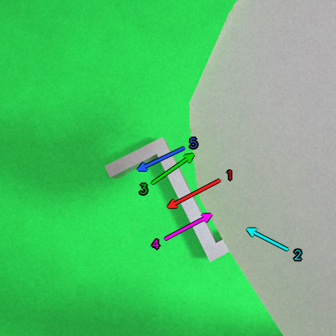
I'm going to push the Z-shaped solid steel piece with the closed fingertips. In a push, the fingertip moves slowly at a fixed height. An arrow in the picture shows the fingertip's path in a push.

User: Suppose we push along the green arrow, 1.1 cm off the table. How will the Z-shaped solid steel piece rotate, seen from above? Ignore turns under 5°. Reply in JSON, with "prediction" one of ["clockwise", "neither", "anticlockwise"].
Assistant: {"prediction": "clockwise"}
